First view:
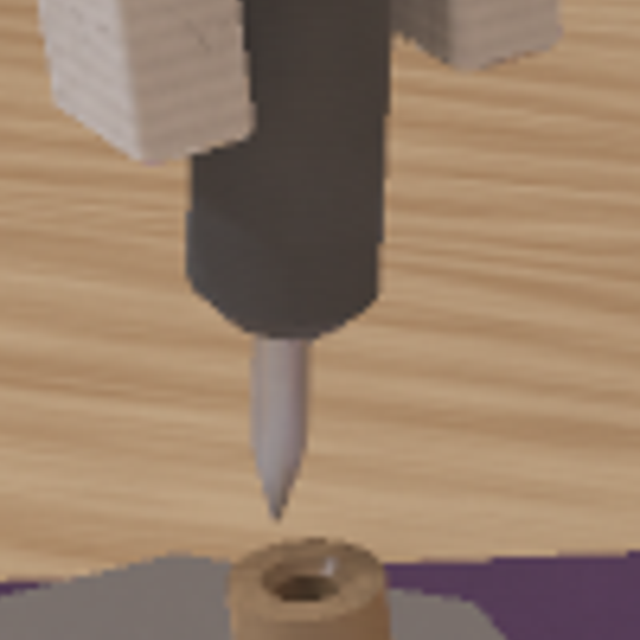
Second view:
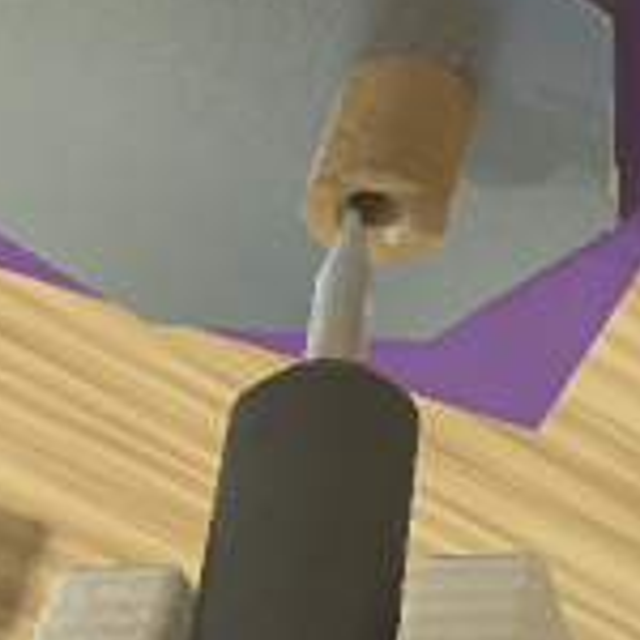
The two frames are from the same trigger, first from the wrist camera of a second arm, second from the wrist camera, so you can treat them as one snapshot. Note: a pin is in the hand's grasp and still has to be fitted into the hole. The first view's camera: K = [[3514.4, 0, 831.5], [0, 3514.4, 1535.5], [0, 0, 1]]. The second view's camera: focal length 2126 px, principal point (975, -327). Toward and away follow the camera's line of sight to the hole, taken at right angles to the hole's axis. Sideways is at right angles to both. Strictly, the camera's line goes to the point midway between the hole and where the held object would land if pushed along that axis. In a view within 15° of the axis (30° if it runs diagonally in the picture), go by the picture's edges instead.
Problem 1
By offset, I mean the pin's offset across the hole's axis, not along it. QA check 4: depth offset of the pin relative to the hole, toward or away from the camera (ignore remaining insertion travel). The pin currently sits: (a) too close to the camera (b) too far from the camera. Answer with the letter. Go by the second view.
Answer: a

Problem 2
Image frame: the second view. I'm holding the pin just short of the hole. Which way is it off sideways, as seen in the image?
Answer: Left.

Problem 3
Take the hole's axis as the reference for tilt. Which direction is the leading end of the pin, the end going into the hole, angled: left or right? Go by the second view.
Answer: left

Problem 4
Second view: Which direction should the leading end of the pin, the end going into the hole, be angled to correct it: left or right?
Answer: right
